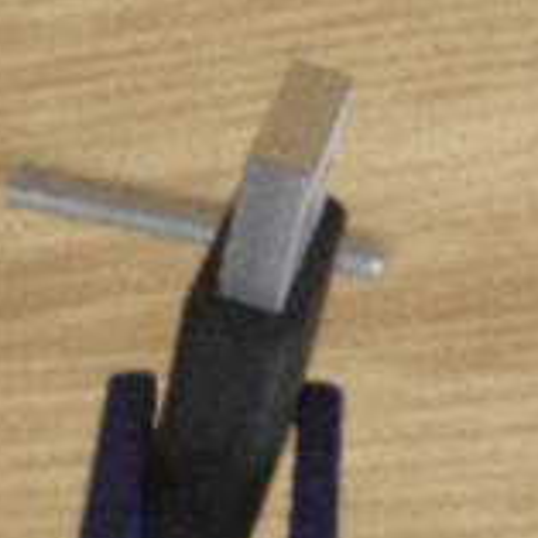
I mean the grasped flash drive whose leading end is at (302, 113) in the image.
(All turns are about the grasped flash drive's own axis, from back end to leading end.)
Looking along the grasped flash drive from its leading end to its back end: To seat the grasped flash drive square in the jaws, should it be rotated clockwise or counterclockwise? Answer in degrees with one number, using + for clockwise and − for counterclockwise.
-12
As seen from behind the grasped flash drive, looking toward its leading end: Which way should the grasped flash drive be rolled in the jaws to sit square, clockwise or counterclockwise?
Clockwise
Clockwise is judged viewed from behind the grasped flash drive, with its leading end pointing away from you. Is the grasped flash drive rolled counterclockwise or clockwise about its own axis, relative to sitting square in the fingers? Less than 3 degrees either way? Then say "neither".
Counterclockwise
